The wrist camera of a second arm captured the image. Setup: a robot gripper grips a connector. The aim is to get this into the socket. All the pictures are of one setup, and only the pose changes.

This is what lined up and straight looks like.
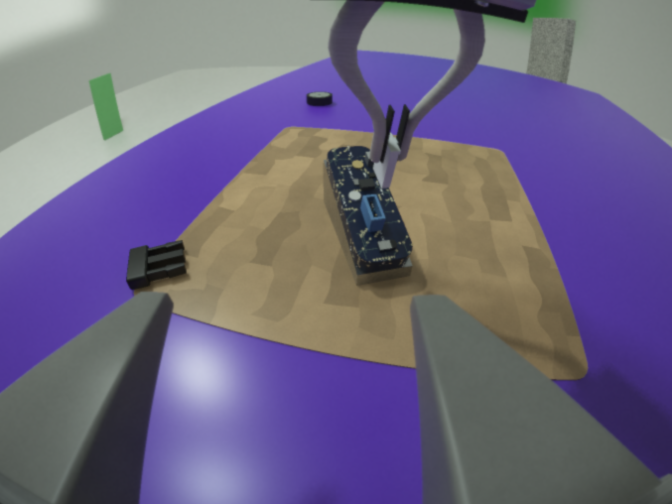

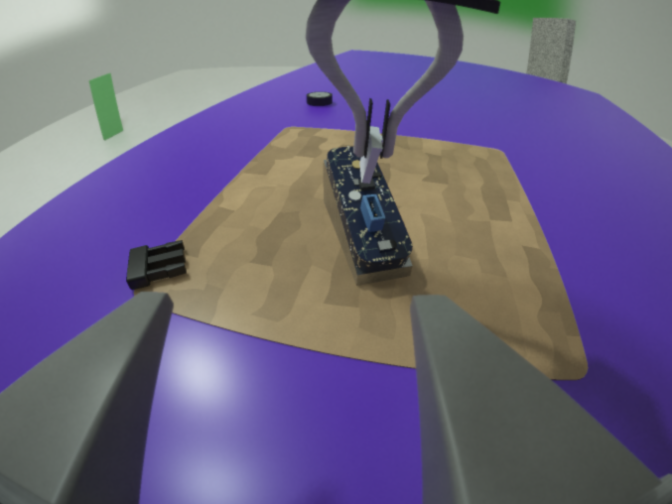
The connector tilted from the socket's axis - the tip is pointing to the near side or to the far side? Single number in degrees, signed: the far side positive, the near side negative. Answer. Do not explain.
0
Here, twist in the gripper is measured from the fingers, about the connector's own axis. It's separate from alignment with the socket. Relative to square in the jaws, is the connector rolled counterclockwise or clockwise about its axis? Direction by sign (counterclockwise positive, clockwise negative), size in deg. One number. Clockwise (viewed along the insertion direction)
0
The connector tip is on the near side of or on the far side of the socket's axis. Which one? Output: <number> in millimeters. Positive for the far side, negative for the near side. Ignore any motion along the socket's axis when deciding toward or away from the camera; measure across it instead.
3.3
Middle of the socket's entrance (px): (374, 206)
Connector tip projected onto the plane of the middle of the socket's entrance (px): (359, 198)

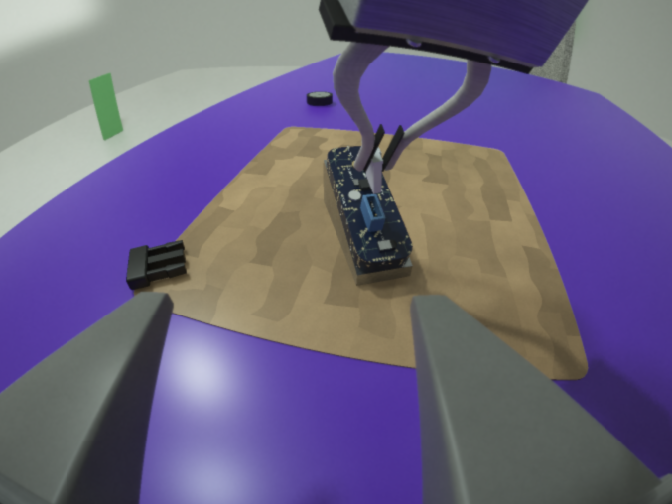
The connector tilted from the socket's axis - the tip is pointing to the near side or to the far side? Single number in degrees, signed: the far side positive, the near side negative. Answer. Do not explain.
5
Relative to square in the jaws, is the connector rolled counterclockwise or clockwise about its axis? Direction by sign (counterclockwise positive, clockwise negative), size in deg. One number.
0
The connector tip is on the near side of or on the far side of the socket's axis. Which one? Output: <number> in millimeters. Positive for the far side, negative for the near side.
6.0
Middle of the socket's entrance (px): (374, 206)
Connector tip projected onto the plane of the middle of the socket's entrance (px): (370, 197)

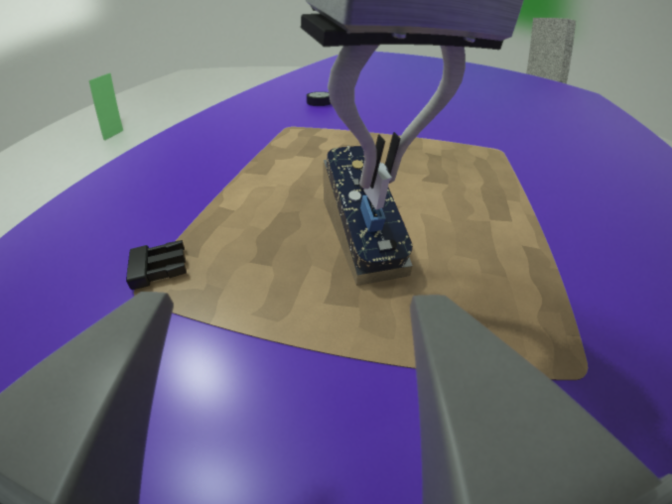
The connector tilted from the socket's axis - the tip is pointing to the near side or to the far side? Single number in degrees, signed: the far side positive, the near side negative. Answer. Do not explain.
4
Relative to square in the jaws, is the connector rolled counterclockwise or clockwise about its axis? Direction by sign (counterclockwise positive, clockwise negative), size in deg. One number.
0
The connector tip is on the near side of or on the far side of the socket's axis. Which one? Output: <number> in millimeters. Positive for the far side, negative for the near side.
-1.0
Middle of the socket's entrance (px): (374, 206)
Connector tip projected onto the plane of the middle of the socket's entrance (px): (371, 207)

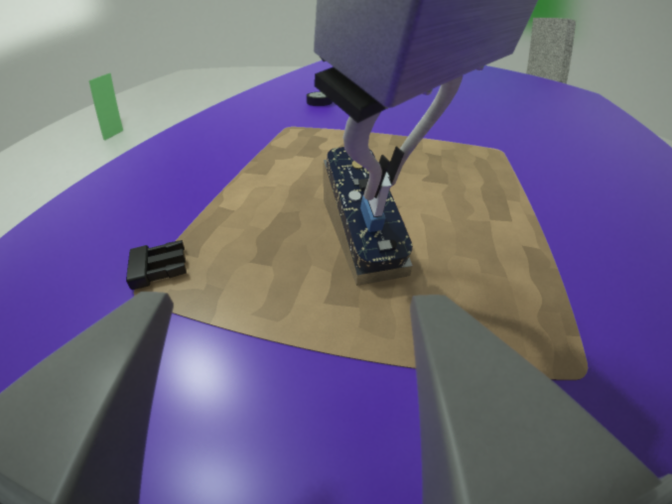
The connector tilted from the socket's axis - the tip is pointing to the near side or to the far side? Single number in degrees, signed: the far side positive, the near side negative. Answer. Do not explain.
0
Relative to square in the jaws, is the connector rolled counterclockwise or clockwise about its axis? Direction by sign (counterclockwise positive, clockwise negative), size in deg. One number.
-27
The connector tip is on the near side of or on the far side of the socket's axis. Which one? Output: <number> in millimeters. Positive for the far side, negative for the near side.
0.0
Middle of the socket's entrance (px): (374, 206)
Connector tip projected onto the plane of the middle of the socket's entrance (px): (374, 206)

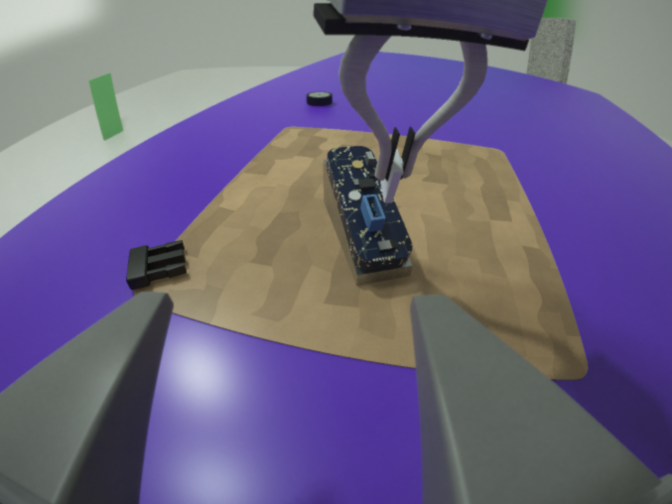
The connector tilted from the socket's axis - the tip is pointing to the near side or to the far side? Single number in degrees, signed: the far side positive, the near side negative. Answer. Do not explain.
3
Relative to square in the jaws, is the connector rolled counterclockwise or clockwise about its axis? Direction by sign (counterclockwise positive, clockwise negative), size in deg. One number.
-10
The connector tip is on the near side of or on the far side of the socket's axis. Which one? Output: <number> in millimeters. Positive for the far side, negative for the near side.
2.4
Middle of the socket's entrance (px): (374, 206)
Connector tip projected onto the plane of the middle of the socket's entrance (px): (382, 205)

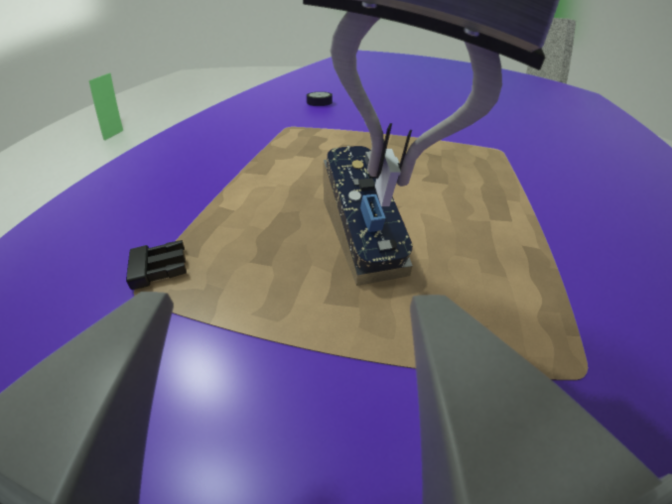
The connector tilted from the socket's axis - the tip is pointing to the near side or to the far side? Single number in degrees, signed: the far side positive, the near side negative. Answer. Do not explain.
0
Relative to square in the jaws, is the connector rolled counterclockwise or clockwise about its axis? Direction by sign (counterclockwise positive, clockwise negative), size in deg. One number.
31
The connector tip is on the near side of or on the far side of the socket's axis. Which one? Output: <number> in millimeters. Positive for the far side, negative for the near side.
-5.8
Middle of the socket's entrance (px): (374, 206)
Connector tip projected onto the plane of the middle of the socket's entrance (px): (376, 215)

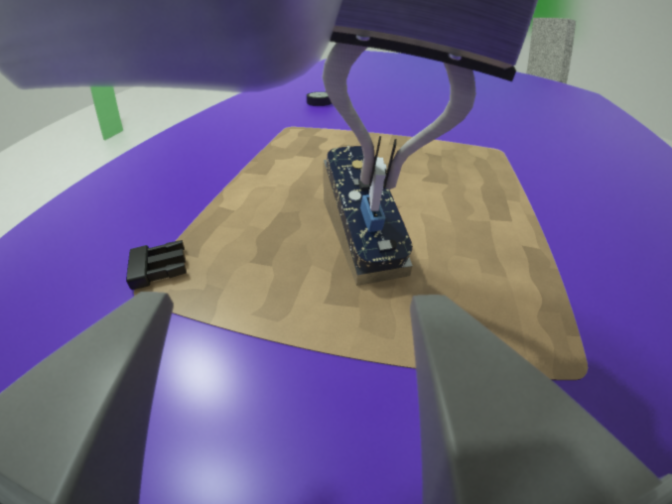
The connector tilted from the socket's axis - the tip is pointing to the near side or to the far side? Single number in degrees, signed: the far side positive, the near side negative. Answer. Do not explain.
-7
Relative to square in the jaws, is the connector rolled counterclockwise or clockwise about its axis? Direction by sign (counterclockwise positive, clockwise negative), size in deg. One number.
9
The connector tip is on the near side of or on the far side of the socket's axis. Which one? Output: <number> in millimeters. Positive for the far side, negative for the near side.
1.5
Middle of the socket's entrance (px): (374, 206)
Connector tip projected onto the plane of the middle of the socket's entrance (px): (373, 204)
